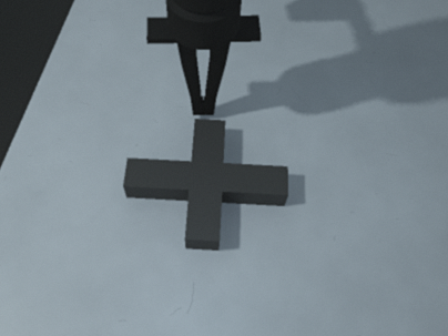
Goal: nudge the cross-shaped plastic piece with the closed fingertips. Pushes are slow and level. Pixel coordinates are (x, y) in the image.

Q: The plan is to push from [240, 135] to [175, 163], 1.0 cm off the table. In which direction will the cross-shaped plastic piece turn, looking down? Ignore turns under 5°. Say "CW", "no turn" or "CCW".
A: CCW
